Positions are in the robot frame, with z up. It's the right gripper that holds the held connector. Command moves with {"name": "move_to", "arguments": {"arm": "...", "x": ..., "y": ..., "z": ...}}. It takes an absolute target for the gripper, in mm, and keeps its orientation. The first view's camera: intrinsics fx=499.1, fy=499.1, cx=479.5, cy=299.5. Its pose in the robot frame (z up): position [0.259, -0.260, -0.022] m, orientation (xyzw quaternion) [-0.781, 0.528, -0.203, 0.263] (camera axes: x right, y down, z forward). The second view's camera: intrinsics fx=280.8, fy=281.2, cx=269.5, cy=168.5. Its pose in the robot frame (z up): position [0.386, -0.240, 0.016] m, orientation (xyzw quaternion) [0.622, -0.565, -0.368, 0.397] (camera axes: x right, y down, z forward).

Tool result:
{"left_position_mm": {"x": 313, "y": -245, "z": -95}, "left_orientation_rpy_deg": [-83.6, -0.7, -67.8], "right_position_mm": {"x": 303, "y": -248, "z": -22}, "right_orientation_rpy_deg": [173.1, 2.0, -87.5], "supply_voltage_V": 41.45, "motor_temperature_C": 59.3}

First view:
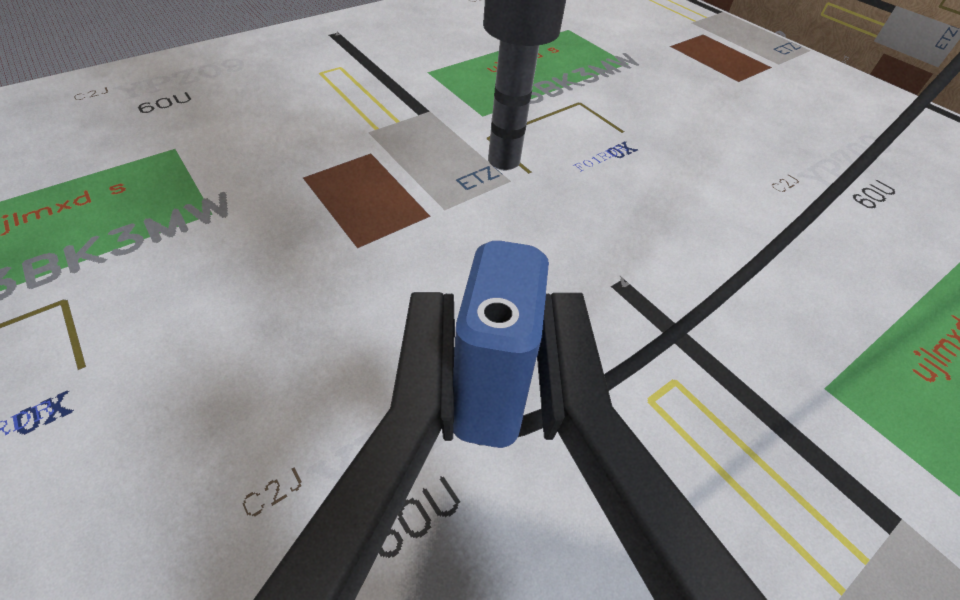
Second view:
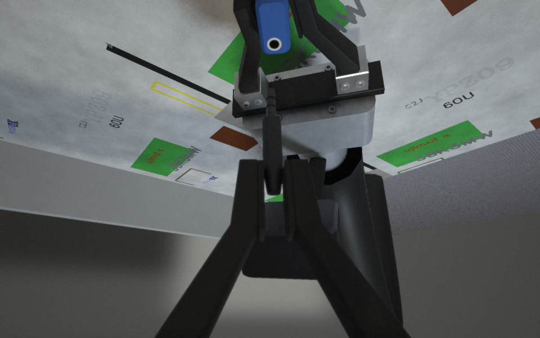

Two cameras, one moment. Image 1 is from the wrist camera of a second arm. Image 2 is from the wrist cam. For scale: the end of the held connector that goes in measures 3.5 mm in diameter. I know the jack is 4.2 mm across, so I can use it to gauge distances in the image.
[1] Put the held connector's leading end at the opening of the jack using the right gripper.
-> {"name": "move_to", "arguments": {"arm": "right", "x": 302, "y": -249, "z": -47}}
